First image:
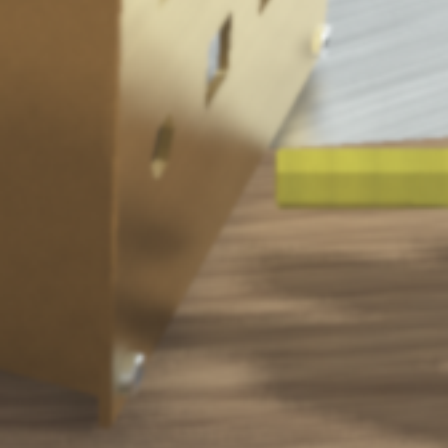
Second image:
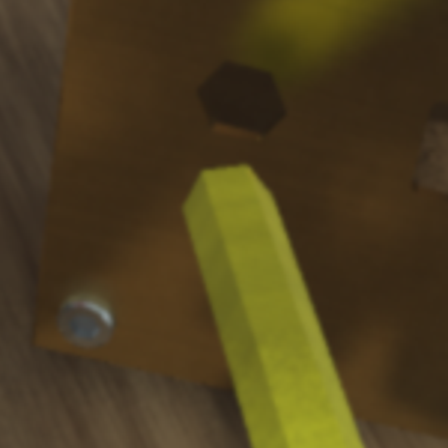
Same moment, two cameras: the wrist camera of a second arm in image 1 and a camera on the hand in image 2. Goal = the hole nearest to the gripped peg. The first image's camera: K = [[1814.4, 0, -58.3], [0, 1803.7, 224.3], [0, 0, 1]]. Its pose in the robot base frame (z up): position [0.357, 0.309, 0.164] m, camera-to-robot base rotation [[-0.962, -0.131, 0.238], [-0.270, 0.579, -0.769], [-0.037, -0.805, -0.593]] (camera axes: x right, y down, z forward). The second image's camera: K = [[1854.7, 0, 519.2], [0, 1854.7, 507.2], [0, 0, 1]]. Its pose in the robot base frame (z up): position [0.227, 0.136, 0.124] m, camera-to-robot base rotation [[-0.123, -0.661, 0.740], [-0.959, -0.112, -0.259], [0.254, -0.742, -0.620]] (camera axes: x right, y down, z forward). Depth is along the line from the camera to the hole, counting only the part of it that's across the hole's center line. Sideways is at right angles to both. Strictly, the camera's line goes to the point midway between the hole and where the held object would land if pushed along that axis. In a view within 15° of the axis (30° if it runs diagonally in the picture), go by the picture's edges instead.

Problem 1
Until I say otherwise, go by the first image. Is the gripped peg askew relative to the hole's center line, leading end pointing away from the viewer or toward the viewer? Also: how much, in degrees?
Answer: 14° toward

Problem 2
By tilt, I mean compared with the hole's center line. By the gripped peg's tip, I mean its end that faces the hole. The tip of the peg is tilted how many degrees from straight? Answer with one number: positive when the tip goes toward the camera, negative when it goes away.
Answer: +14°

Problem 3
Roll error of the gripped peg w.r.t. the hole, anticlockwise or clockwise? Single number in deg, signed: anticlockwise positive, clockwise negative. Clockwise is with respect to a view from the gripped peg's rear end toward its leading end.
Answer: 14

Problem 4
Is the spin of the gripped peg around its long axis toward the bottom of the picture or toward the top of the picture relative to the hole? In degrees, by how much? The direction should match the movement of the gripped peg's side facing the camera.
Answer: 14° down

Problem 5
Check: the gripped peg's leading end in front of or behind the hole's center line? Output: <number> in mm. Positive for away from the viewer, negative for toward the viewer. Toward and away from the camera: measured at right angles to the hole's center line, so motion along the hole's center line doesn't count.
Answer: 2

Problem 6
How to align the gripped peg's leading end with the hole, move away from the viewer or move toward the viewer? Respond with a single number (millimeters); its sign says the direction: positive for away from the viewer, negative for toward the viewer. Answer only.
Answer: -2

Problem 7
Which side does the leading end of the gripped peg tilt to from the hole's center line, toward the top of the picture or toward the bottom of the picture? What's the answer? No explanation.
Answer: down

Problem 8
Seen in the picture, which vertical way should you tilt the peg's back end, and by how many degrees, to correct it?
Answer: Down, 12°

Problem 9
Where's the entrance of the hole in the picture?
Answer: x=163, y=146

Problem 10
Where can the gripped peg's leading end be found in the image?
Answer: x=276, y=178

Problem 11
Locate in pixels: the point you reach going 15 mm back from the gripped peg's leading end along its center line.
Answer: x=399, y=179

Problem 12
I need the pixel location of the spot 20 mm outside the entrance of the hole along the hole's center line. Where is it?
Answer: x=318, y=180

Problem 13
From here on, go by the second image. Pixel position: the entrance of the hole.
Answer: x=241, y=101

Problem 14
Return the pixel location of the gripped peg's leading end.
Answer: x=226, y=199

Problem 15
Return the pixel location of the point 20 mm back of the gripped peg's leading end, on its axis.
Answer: x=268, y=325

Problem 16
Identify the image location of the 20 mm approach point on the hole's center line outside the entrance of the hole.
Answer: x=207, y=209

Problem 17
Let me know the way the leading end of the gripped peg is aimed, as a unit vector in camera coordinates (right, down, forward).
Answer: [-0.28, -0.64, 0.72]

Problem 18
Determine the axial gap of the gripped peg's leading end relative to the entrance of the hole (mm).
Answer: 14

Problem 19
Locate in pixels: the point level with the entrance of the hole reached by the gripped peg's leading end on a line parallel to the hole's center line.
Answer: x=249, y=123

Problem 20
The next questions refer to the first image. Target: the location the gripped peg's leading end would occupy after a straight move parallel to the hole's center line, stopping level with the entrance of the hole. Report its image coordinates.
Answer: x=165, y=154
